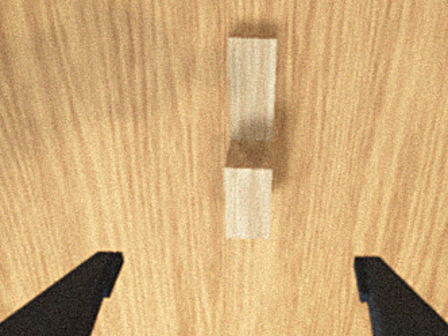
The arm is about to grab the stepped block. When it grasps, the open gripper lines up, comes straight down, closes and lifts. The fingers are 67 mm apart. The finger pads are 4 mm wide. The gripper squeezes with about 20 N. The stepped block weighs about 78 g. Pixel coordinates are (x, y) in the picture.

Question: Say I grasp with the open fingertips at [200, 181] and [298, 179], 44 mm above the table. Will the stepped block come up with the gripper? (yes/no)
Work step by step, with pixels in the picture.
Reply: Way in: clear.
The fingers overlap it by 8 mm from their tips.
Width at the pads: 31 mm
Once gripped, the pads press on it head-on.
Weight: about 78 g
Center of mass: [250, 160], 2 mm horizontally from the middle of where it's gripped
The pads can hold that.
Answer: yes
